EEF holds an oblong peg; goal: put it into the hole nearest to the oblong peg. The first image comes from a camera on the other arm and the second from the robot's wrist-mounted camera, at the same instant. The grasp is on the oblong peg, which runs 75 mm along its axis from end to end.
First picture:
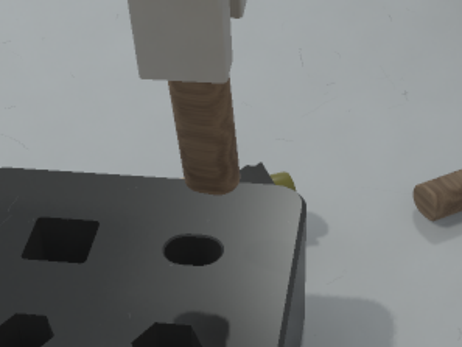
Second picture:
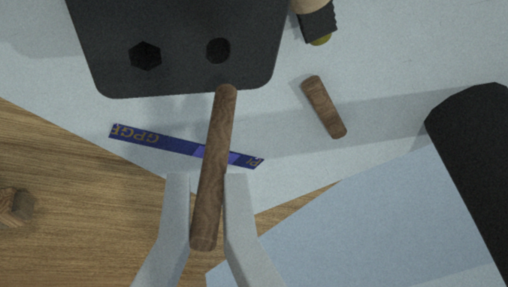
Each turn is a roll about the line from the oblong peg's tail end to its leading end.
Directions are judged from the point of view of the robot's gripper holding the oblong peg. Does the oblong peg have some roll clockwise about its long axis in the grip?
yes
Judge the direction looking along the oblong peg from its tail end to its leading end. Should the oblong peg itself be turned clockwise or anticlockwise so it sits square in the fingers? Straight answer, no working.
anticlockwise
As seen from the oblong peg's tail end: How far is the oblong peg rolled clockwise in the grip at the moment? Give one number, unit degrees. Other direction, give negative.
7
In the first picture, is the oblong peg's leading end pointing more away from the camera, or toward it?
away
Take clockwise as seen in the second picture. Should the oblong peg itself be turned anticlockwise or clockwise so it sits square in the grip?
anticlockwise
